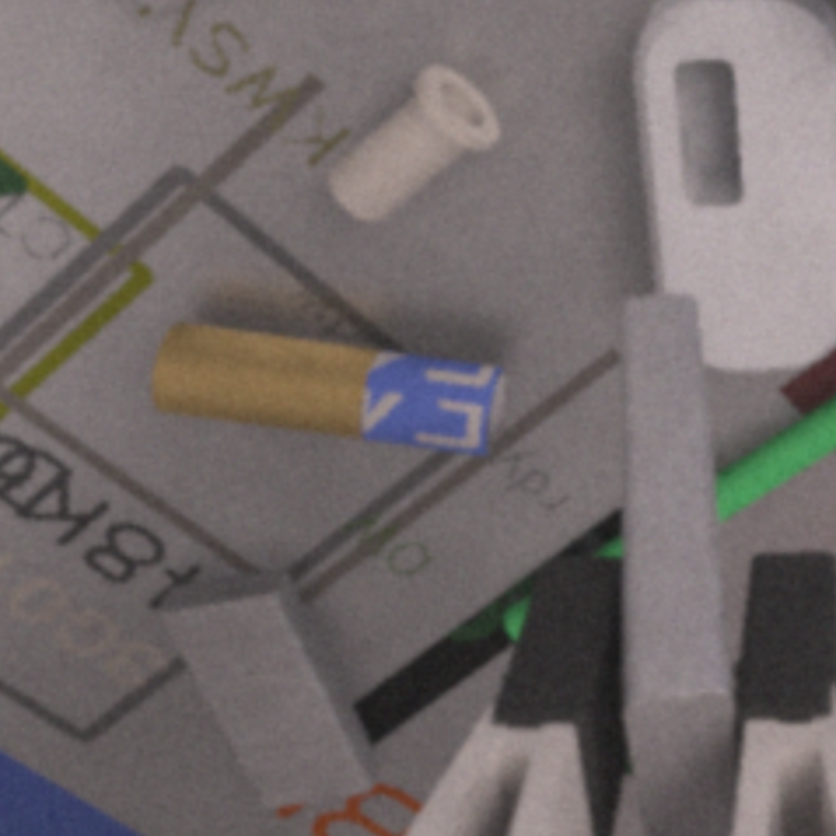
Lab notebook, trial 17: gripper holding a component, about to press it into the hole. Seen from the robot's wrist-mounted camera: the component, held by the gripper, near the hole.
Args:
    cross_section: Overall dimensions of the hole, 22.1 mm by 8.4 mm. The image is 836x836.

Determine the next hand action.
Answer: Swing the component's tail end 8 degrees left and 4 degrees closer to the camera, pivoting on its tip. Shift the component 1 mm left and 1 mm closer to the camera. Then slide it straight in.
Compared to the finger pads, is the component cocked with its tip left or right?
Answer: left
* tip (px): [668, 380]
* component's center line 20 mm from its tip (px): [675, 515]
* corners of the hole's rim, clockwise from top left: [672, 60], [733, 59], [744, 205], [685, 206]
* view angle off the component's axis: 37 degrees
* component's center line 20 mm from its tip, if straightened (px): [646, 501]
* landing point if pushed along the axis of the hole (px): [711, 143]
